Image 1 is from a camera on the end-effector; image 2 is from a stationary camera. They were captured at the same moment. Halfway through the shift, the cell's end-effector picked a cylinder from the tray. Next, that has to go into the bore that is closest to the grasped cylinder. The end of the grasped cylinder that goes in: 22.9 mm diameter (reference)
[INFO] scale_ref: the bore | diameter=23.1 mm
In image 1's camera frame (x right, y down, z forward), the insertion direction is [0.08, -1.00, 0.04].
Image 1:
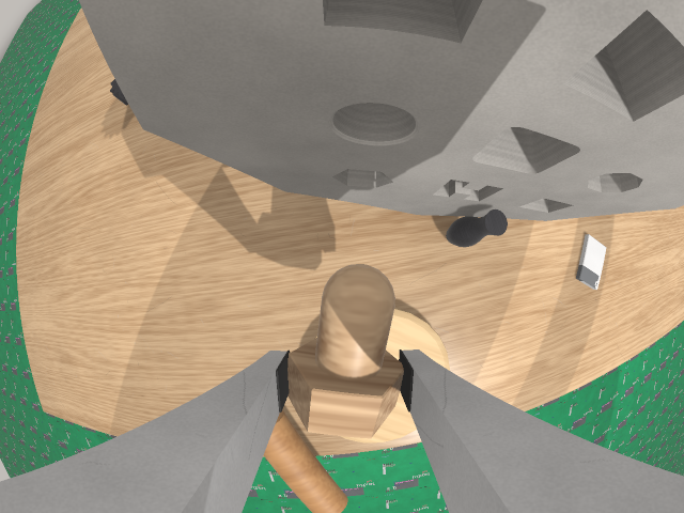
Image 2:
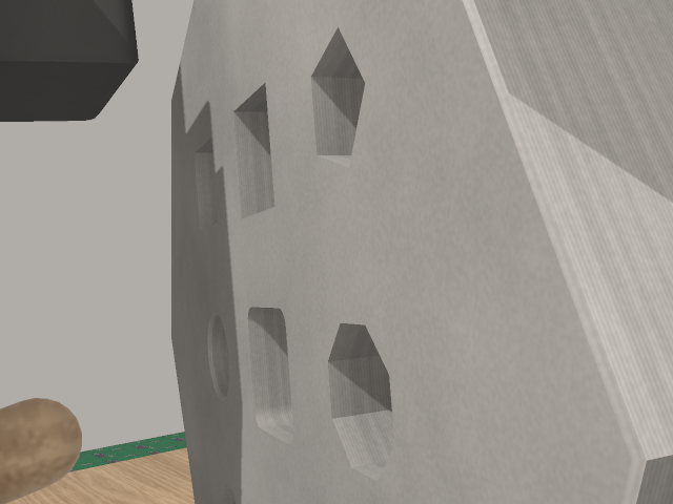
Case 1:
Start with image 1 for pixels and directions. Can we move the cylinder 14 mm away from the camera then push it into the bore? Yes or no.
No. That move goes the wrong way. Swing the cylinder's rear end 4.2 degrees right and 14.7 degrees towards the camera, pivoting on its tip. Move the cylinder 14 mm towards the camera. Then slide it straight in.
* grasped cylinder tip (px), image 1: [363, 265]
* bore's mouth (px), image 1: [374, 127]
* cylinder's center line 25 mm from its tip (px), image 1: [352, 338]
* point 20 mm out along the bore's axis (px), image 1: [370, 195]
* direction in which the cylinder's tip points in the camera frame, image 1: [0.13, -0.97, -0.22]
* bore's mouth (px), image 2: [217, 356]
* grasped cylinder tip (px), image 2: [79, 425]
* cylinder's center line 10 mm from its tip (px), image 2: [40, 441]
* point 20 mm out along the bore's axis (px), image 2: [145, 364]
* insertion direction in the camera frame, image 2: [0.92, -0.06, 0.39]
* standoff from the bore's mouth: 38 mm
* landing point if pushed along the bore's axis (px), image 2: [221, 405]
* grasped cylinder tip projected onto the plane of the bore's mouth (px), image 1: [371, 147]
